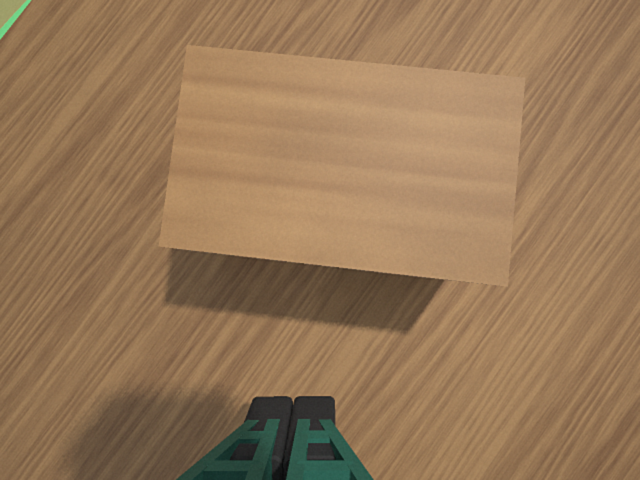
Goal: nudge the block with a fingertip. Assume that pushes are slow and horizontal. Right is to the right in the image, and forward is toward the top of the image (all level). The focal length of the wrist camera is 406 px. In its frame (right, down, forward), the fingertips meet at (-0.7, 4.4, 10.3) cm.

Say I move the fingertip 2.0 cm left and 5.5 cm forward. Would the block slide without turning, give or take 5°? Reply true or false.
false

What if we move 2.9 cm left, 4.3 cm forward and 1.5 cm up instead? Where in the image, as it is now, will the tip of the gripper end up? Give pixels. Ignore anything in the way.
(158, 242)

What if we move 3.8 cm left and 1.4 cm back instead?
(142, 469)
